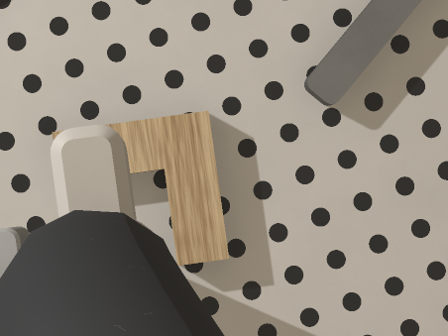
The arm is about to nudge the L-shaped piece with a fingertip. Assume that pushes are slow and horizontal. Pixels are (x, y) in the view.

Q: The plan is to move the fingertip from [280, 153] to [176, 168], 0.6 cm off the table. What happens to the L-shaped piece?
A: It slides along with almost no turn.
